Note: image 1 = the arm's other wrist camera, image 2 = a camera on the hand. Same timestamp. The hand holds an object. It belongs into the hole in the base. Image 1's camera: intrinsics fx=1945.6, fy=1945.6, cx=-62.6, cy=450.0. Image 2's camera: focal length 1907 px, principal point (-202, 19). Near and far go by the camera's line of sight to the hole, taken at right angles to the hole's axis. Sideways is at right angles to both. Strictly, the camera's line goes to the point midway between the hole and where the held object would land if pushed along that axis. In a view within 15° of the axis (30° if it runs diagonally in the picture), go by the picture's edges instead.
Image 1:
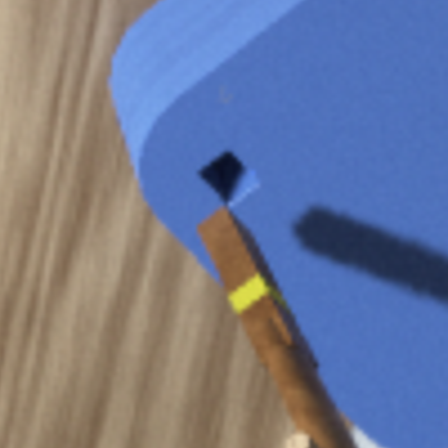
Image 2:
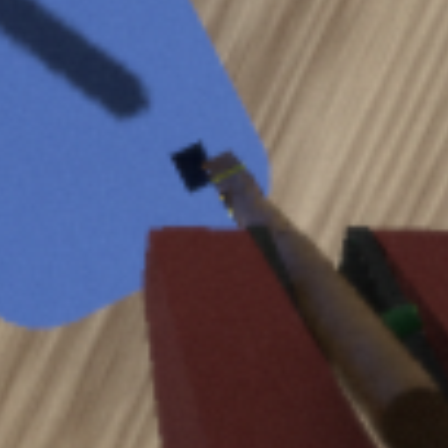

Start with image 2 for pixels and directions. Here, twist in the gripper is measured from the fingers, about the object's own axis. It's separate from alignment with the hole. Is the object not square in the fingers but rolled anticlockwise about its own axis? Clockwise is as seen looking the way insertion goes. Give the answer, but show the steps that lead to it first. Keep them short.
Across its tip, its midline runs from (211, 181) to (239, 167)
Square in the fingers, that would run from (209, 174) to (241, 175)
So it's rolled about 29° anticlockwise
=> Yes

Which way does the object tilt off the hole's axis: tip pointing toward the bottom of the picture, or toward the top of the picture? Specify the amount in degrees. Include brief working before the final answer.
Tip at (225, 174)
50 mm back along its center line: (323, 304)
If it were straight, that would be at (394, 430)
The difference has a component of 120.1 px toward the top of the picture
At about 14.01 px/mm, that's 120.1 / 14.01 = 8.6 mm
Its back end leans asin(8.6 / 50) = 10° that way, so its tip points toward the bottom of the picture
=> 10 deg down

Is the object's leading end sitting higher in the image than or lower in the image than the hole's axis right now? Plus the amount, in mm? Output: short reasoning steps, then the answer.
Tip at (225, 174), hole at (193, 166)
Gap along the axis ≈ 5.4 mm
Pushed straight in, it lands at (212, 155)
Its miss has a component of 11.4 px toward the top of the picture
Scale that way ≈ 10.03 px/mm
Offset = 11.4 / 10.03 = 1.1 mm
=> 1.1 mm higher

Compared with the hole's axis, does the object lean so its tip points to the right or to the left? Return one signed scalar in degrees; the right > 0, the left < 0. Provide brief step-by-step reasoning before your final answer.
Tip at (225, 174)
50 mm back along its center line: (323, 304)
If it were straight, that would be at (394, 430)
The difference has a component of 76.5 px to the left
At about 15.33 px/mm, that's 76.5 / 15.33 = 5.0 mm
Its back end leans asin(5.0 / 50) = 6° that way, so its tip points to the right
=> 6
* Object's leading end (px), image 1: (223, 227)
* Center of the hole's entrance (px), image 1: (229, 178)
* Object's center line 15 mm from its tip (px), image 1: (283, 351)
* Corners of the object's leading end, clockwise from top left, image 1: (195, 225), (223, 204), (250, 230), (222, 251)
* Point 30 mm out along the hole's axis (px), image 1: (311, 388)
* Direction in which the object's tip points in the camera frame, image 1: [-0.21, -0.70, 0.68]
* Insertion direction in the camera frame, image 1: [-0.07, -0.60, 0.79]
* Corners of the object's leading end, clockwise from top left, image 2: (201, 162), (229, 148), (250, 187), (221, 201)
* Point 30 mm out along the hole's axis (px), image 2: (272, 293)
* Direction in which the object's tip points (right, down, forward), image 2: [0.09, -0.09, 0.99]
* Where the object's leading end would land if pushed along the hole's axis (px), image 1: (210, 194)
